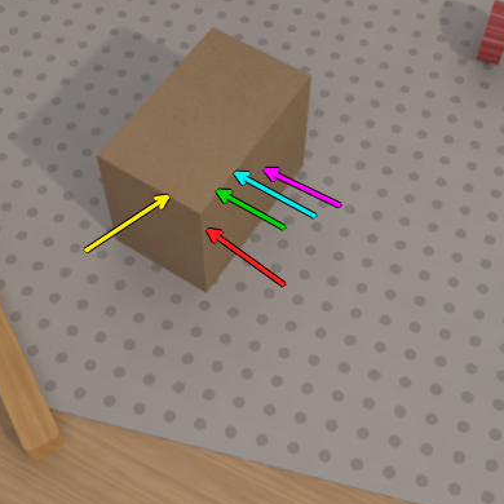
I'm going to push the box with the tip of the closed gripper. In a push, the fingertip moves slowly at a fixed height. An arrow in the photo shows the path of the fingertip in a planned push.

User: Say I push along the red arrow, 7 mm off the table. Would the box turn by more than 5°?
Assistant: Yes.
